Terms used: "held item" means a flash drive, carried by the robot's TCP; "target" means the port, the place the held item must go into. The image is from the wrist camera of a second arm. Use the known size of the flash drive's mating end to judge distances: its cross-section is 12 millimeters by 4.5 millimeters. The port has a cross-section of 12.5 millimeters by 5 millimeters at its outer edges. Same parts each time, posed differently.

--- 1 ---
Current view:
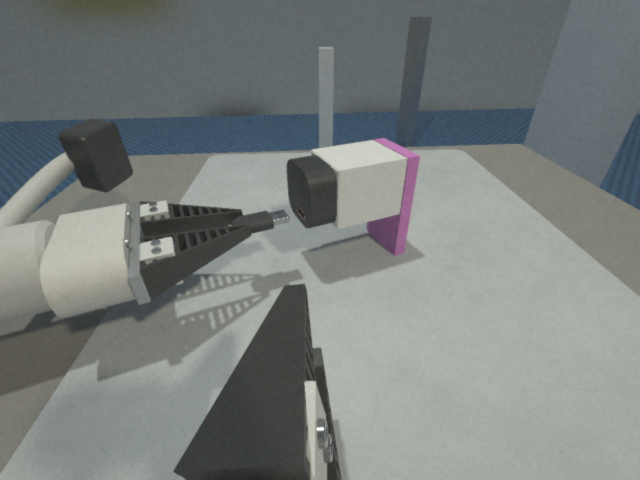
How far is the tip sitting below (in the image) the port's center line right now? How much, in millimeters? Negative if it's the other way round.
0

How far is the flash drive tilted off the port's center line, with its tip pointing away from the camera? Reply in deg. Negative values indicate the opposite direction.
0

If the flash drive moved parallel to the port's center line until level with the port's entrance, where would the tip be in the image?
[300, 212]

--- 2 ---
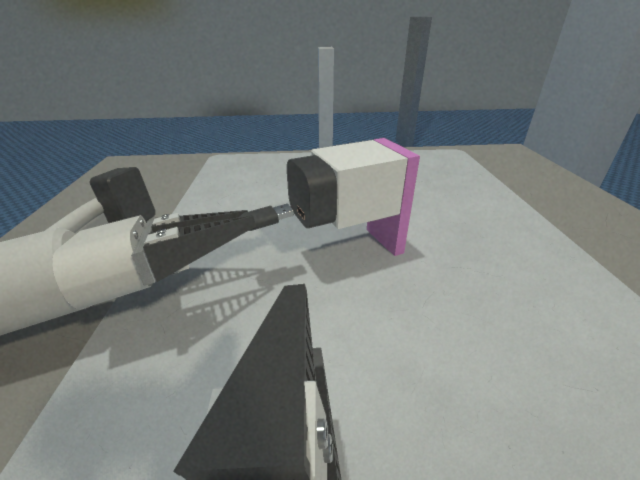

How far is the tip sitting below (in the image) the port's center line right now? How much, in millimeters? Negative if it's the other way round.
-4

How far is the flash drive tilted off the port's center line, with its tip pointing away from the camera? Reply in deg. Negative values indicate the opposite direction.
-2

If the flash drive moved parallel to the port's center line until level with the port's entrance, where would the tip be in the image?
[298, 207]

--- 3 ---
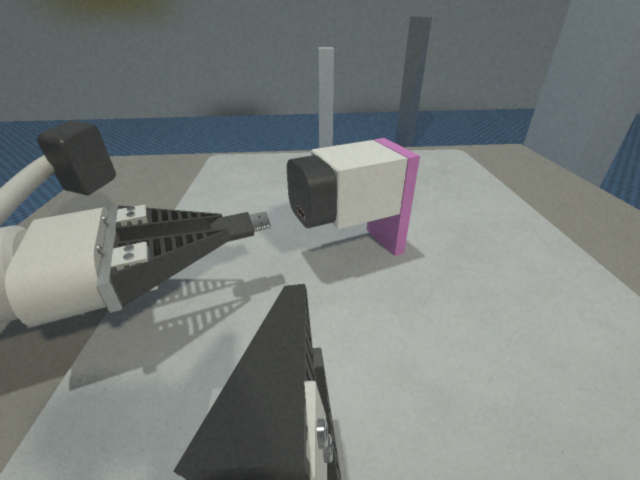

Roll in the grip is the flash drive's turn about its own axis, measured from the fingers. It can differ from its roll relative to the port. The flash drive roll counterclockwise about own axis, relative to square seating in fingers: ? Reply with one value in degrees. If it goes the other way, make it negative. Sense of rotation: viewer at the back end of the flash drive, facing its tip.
-30

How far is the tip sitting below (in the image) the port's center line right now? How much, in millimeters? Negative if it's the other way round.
0

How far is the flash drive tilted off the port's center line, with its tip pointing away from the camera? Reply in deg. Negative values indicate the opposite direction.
0

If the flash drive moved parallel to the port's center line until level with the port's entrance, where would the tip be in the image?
[300, 212]

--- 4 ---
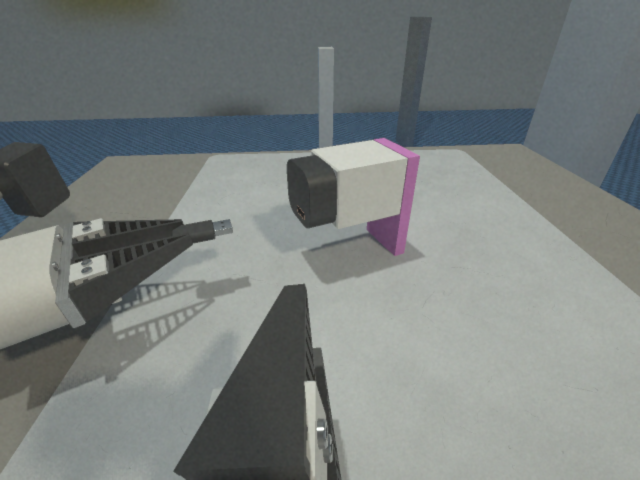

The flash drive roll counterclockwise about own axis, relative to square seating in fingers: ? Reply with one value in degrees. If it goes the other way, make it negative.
-4

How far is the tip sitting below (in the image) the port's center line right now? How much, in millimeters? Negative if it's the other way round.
-1

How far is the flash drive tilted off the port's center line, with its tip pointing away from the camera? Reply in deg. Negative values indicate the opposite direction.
-4

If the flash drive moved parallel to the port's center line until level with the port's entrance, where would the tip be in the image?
[297, 211]

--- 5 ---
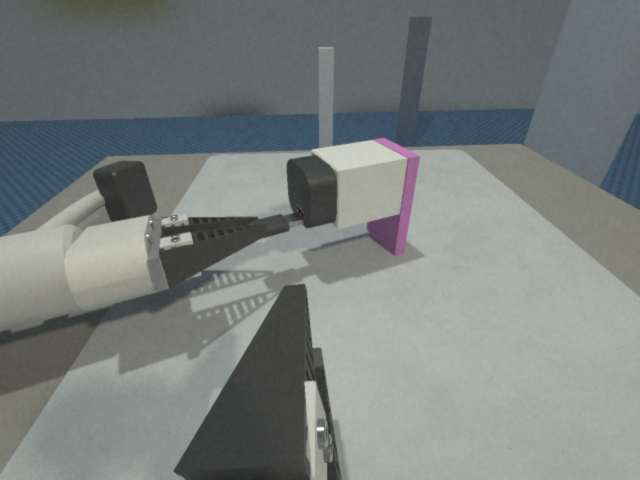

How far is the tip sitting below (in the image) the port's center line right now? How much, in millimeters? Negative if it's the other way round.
+4

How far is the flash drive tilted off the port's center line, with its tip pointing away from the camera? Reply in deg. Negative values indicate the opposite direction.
+2

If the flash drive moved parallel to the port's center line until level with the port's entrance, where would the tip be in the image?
[301, 218]

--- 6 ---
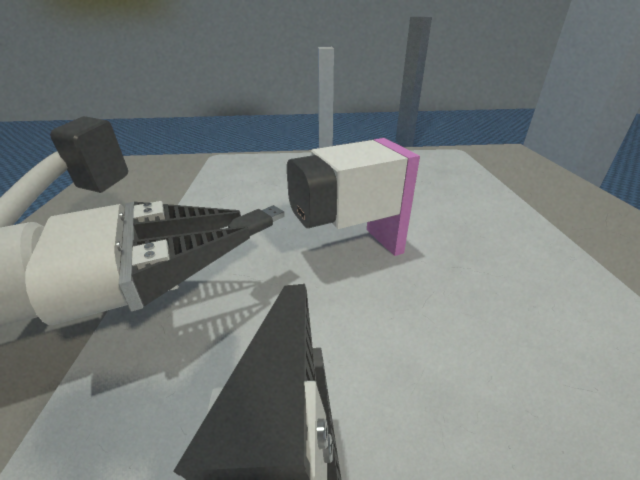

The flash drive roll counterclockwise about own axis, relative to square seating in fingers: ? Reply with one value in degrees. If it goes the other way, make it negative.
-4

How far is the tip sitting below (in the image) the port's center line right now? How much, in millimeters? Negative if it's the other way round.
-5

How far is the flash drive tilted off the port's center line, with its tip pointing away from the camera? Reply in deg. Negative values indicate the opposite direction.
+18

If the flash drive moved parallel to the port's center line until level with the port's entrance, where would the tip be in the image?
[299, 206]

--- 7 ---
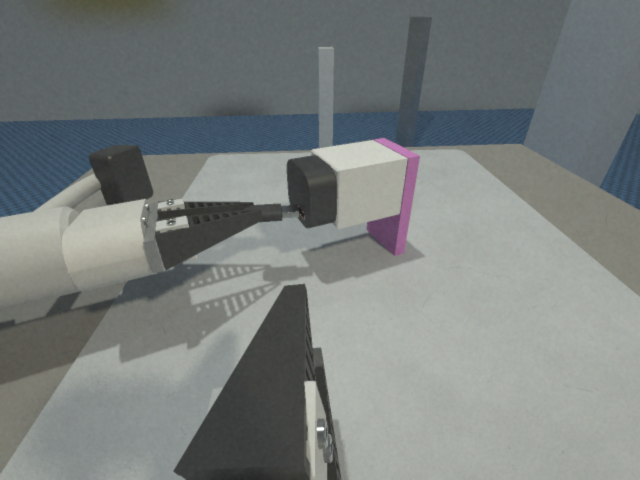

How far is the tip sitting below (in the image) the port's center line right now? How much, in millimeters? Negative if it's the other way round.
-2

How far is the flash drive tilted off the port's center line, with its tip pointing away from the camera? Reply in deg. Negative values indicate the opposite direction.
-14

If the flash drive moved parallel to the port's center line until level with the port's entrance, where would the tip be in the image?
[301, 210]
